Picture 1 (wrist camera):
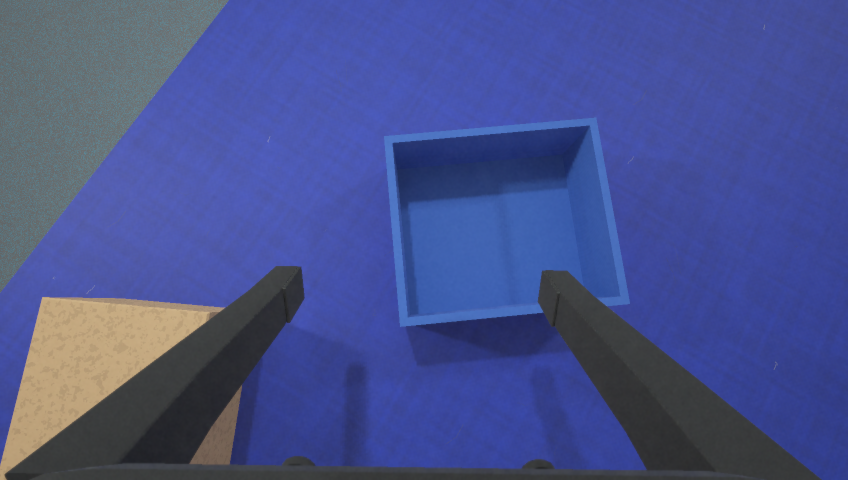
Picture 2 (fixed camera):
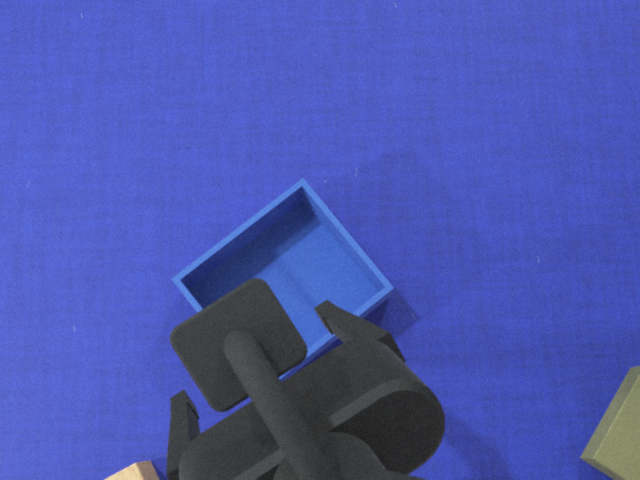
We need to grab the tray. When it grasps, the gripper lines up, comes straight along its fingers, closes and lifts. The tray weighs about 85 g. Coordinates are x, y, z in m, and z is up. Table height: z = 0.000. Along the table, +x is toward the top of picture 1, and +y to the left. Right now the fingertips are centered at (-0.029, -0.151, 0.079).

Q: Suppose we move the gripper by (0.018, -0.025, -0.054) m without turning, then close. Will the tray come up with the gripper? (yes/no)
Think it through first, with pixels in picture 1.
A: Open fingertips: (383, 253) and (553, 256)
Their height above the table: 0.025 m
Way in: clear.
The fingers overlap it by 0.024 m from their tips.
Width at the pads: 0.007 m
Once gripped, the pads press on it head-on.
Weight: about 85 g
Center of mass: (492, 227)
The pads can hold that.
Answer: yes

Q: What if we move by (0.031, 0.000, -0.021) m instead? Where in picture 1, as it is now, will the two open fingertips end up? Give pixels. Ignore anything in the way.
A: (321, 215) and (521, 218)

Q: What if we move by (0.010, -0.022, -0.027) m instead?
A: (369, 264) and (567, 267)

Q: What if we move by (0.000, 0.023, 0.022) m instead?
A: (212, 278) and (490, 283)

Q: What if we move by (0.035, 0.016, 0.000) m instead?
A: (268, 193) and (495, 197)

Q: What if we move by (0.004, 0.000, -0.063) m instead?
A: (338, 280) and (504, 282)

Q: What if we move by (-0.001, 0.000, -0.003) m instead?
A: (305, 284) and (537, 288)

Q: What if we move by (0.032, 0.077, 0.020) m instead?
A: (68, 186) and (332, 190)

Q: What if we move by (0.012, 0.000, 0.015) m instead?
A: (291, 246) and (551, 251)
